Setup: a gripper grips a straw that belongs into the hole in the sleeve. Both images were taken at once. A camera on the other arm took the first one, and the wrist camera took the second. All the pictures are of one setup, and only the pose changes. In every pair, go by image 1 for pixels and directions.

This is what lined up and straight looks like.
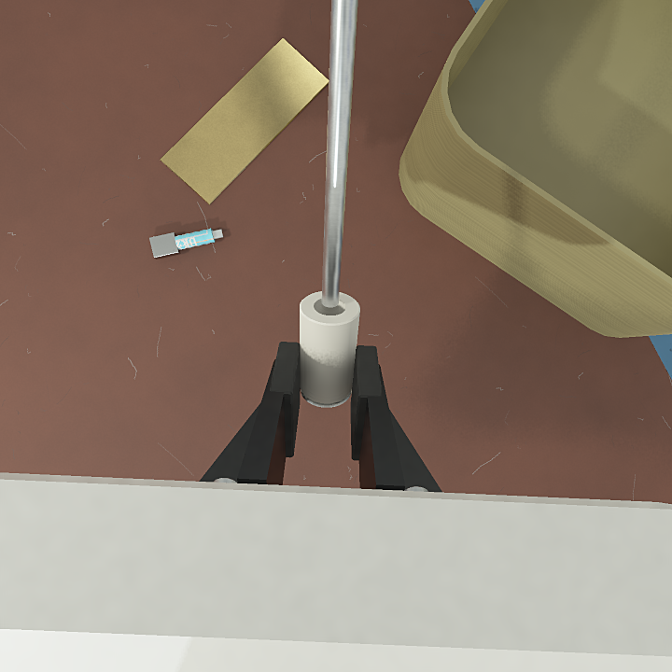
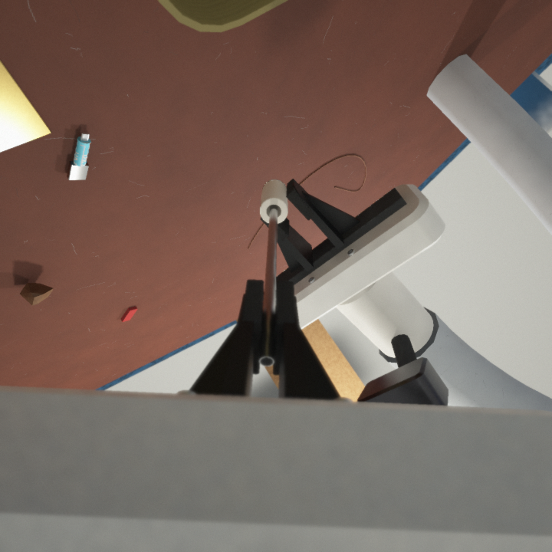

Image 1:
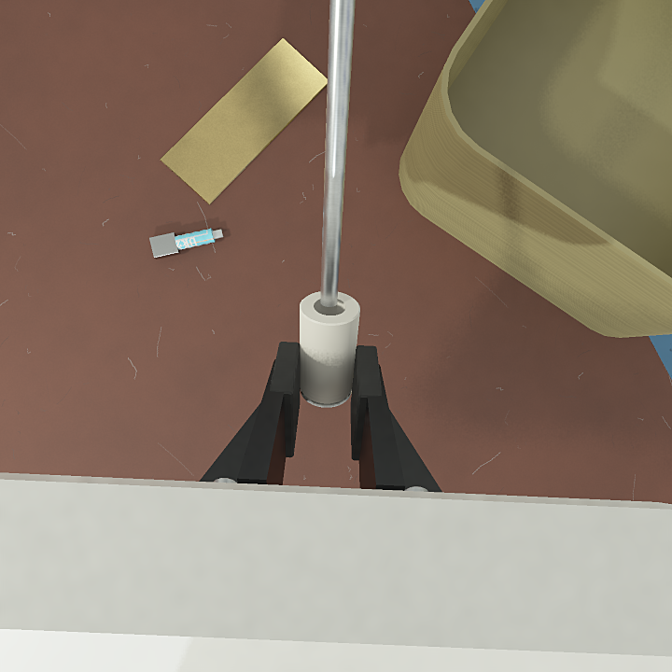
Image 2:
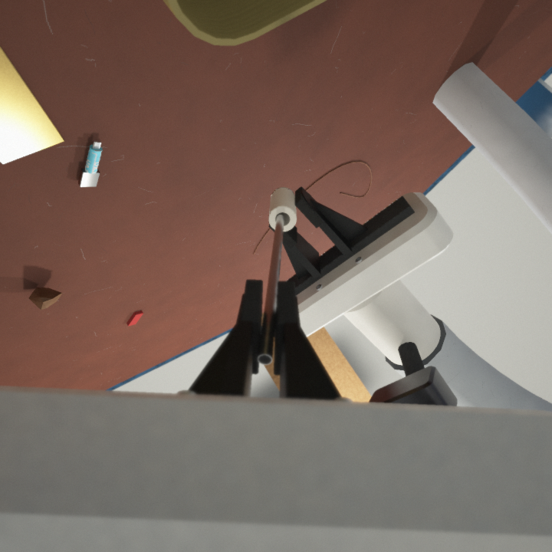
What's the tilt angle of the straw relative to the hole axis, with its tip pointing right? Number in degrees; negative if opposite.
0
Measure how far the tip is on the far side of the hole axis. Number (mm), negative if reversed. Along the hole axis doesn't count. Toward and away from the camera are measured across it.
1.5
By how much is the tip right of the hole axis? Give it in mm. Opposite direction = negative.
-0.4
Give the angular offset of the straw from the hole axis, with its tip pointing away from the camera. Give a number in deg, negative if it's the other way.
-2
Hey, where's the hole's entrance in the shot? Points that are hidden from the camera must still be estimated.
(329, 306)
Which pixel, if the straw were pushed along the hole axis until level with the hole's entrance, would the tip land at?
(328, 303)

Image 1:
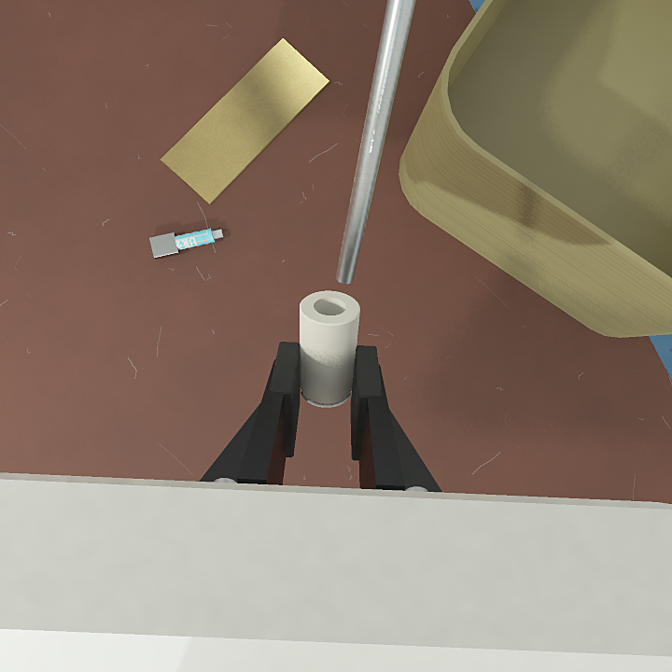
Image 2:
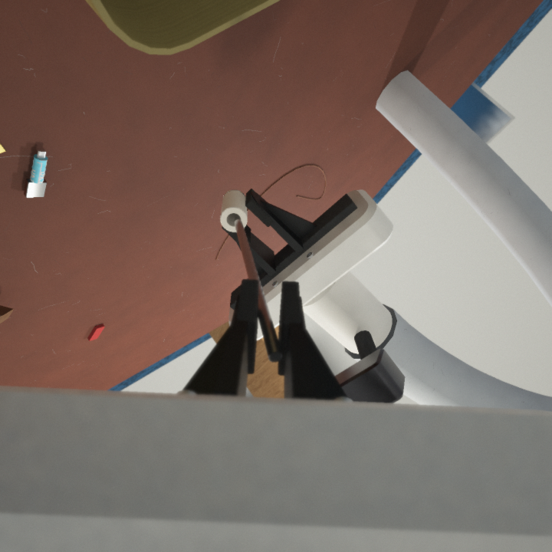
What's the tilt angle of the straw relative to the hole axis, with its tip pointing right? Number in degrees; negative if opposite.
-6
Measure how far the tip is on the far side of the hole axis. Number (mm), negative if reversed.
-0.6
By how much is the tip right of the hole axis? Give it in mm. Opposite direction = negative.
3.6
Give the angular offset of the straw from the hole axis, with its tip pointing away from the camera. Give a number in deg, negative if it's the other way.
3
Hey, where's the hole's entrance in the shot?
(329, 306)
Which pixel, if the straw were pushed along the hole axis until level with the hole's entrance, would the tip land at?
(342, 308)

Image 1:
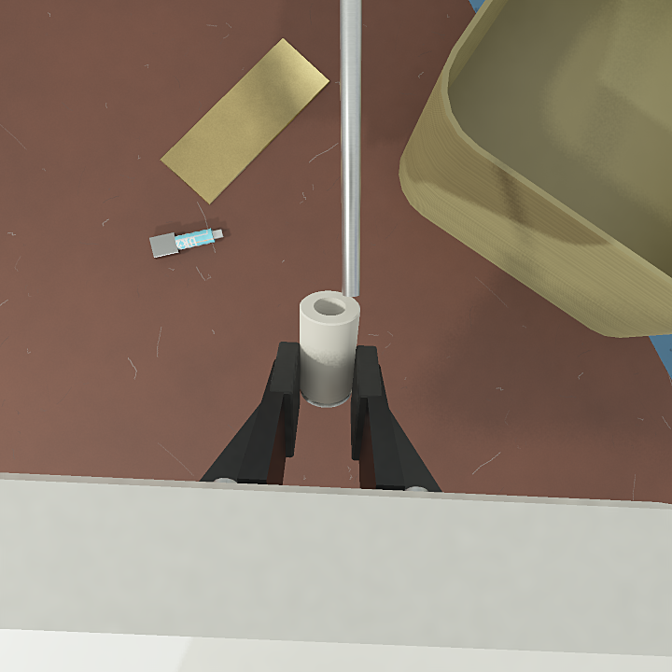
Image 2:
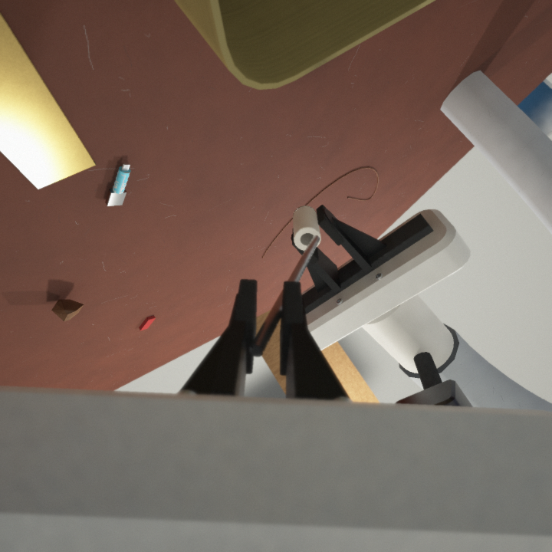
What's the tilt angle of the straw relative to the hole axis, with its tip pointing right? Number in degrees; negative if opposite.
4
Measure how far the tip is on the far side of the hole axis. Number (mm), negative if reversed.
-0.9
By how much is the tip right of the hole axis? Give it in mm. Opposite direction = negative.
5.7
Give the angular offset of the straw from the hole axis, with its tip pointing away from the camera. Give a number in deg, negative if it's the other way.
-18
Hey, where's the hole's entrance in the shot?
(329, 306)
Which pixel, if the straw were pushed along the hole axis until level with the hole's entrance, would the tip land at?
(349, 309)
